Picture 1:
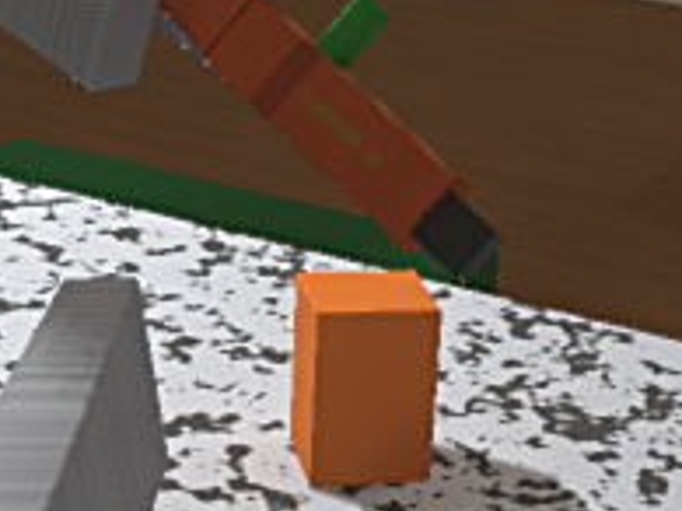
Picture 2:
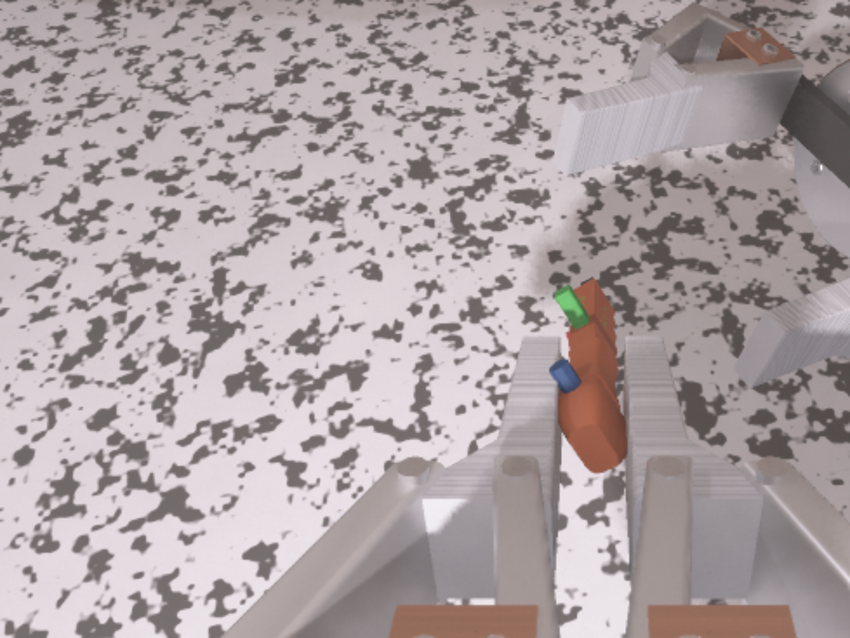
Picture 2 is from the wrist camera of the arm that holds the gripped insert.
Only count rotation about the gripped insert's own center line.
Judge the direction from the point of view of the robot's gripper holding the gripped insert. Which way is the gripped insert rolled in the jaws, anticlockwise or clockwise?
anticlockwise

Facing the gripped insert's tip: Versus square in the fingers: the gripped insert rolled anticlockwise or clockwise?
clockwise

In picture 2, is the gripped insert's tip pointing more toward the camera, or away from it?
away

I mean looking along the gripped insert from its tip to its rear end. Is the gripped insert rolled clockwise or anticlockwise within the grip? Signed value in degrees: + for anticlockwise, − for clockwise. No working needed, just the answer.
-30
